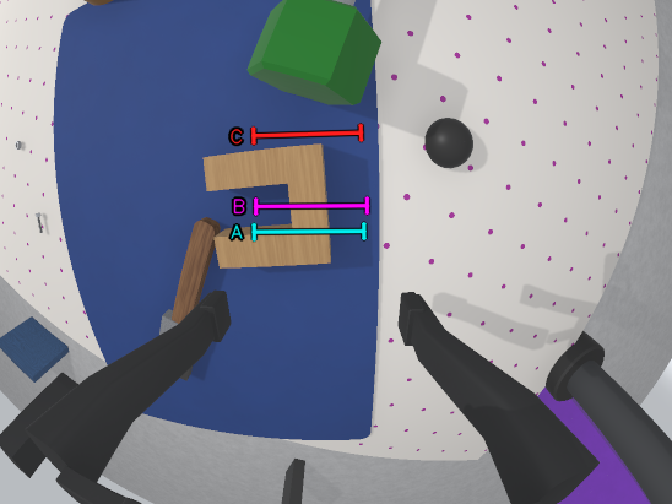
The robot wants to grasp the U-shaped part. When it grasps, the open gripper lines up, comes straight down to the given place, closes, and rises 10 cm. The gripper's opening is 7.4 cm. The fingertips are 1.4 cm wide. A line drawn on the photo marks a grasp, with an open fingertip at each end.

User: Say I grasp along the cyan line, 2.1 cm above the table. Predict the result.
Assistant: A finger hits the U-shaped part on the way in.
